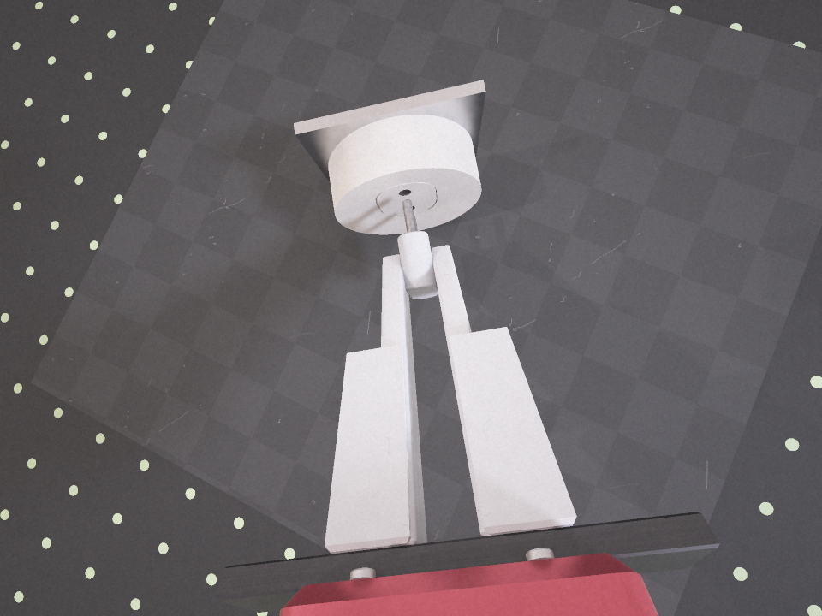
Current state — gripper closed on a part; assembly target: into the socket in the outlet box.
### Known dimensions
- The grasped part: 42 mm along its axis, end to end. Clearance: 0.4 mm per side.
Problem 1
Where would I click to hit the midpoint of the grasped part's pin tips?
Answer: [409, 209]

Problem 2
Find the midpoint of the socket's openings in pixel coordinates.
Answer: [407, 201]

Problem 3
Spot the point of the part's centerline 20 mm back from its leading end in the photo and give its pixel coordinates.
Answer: [415, 249]

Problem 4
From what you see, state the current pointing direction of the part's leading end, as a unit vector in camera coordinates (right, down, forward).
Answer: [-0.16, -0.98, 0.12]

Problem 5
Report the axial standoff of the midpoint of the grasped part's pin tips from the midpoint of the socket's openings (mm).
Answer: 6

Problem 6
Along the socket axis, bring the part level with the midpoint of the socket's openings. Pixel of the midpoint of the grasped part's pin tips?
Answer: [407, 197]

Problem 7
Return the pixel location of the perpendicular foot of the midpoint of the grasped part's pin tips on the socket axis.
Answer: [409, 212]

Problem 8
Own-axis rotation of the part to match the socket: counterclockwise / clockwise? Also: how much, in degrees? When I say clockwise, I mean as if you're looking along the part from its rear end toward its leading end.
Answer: 0°

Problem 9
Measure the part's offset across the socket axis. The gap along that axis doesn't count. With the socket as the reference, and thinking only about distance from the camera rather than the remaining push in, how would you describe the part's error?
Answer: Closer to the camera than the target

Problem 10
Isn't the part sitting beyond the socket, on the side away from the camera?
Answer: No

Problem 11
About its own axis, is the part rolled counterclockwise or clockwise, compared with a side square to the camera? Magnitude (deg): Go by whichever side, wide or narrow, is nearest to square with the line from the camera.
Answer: 2° counterclockwise

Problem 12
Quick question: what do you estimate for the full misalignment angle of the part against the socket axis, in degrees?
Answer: 0
